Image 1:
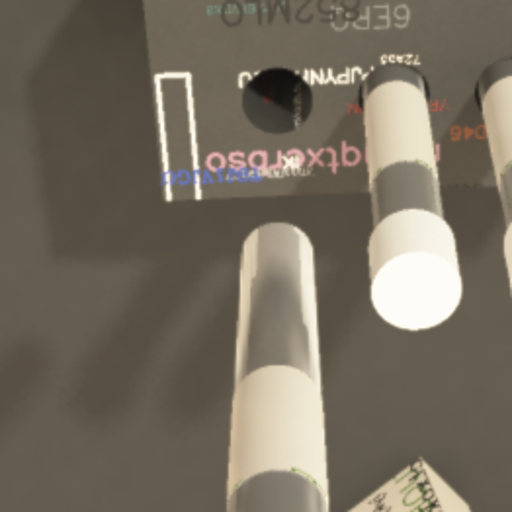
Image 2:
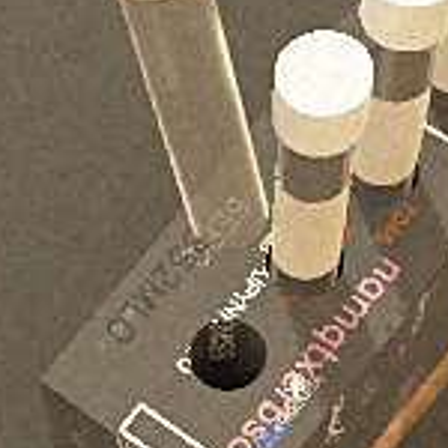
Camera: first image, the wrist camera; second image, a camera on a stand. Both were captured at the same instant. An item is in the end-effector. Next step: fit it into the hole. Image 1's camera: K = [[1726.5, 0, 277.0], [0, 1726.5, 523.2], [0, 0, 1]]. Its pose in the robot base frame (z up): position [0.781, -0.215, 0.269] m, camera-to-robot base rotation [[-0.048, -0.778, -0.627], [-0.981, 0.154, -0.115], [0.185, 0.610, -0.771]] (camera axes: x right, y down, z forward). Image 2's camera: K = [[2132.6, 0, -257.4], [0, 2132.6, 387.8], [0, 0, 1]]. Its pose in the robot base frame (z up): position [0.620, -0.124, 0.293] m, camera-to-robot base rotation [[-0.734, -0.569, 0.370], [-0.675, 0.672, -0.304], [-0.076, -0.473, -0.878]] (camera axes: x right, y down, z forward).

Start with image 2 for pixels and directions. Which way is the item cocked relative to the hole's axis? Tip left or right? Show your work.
Tip at [230, 219]
30 mm back along its center line: [184, 59]
If it were straight, that would be at [233, 91]
The difference has a component of 49.5 px left
At about 10.52 px/mm, that's 49.5 / 10.52 = 4.7 mm
Its tail end leans asin(4.7 / 30) = 9° that way, so its tip points right
Answer: Right

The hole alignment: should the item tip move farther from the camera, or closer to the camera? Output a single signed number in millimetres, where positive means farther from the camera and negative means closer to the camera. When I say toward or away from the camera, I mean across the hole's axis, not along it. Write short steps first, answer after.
Image 2: tip at [230, 219], hole at [227, 354]
Image 1: tip at [277, 254], hole at [277, 101]
Let g be the gap along the axis, d the offset away from image 2's camera, and s the offset to the right in image 2
s ≈ 0.0 mm
In image 2 it looks 14.9 mm out along the axis: 0.35 g + 0.94 d = 14.9
In image 1 it looks 17.6 mm out along the axis: 0.42 g - 0.57 d + 0.7 s = 17.6
Solving: g = 42.1 mm, d = 0.2 mm
Answer: -0.2

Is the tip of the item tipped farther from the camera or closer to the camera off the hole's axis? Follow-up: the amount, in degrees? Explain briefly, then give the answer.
Tip at [230, 219]
30 mm back along its center line: [184, 59]
If it were straight, that would be at [233, 91]
The difference has a component of 35.3 px farther from the camera
At about 9.19 px/mm, that's 35.3 / 9.19 = 3.8 mm
Its tail end leans asin(3.8 / 30) = 7° that way, so its tip points closer to the camera
Answer: Closer, 7°
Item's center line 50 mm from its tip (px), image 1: [277, 426]
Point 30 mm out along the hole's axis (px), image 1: [277, 207]
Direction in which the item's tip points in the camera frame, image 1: [0.00, -0.46, 0.89]
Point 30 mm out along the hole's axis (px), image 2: [229, 262]
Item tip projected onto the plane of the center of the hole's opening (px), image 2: [227, 353]
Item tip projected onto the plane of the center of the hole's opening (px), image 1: [278, 100]

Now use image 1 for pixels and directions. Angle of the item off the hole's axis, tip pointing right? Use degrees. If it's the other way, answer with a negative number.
0

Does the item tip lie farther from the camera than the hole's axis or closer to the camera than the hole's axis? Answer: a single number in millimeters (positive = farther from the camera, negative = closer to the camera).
-0.1
